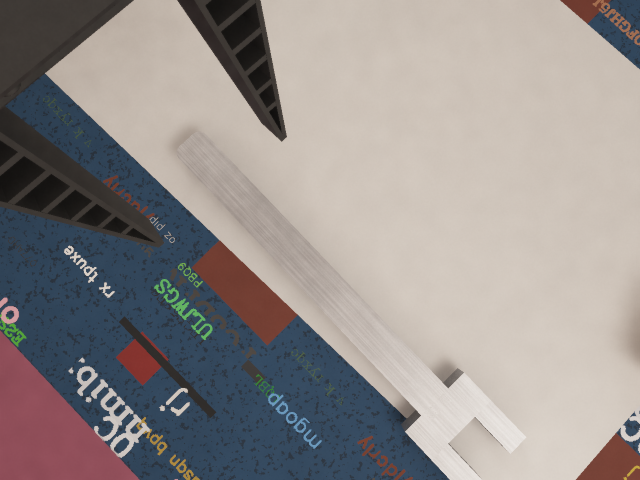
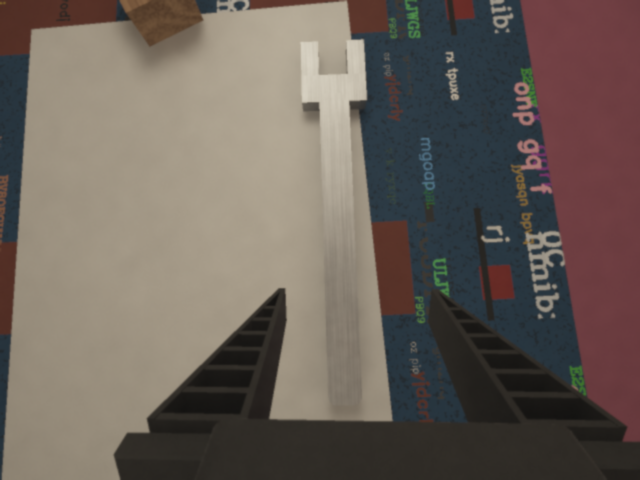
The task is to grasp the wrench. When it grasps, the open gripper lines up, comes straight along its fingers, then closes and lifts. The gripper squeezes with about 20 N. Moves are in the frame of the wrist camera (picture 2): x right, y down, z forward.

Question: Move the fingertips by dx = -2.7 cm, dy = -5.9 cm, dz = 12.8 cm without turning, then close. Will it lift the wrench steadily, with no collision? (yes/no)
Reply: no
